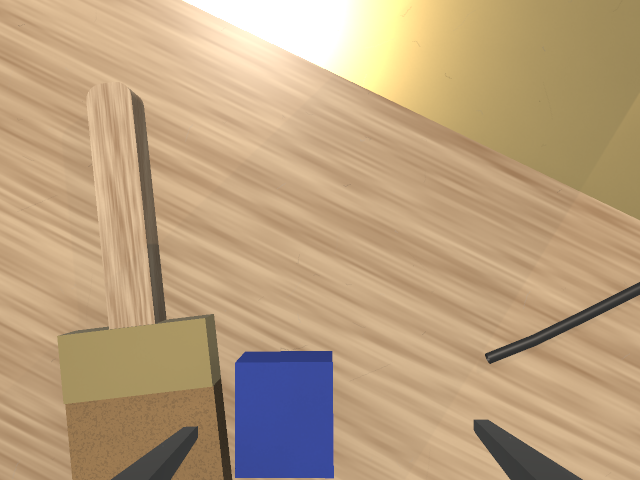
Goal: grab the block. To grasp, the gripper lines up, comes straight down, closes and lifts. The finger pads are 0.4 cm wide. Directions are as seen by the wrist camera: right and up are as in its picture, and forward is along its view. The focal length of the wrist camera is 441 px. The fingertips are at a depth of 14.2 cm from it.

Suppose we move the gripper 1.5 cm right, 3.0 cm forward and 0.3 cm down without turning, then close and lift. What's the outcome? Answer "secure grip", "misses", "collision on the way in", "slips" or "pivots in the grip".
collision on the way in

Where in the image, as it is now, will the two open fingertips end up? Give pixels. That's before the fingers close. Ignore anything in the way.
(256, 405) and (485, 399)

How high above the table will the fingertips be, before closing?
0.6 cm

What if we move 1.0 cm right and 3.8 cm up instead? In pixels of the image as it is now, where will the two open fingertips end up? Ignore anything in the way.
(228, 314) and (504, 305)

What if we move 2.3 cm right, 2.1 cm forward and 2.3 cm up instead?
(274, 344) and (515, 338)
